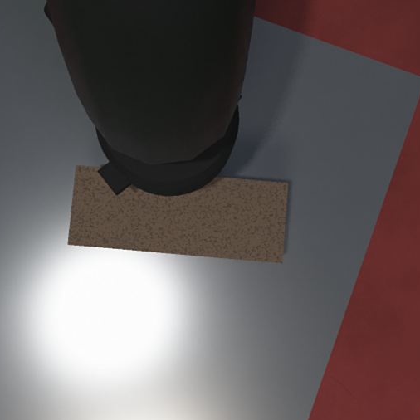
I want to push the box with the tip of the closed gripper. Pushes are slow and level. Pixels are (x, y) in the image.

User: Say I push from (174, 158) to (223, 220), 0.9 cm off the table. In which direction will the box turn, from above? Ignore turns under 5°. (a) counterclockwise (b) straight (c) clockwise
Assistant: c
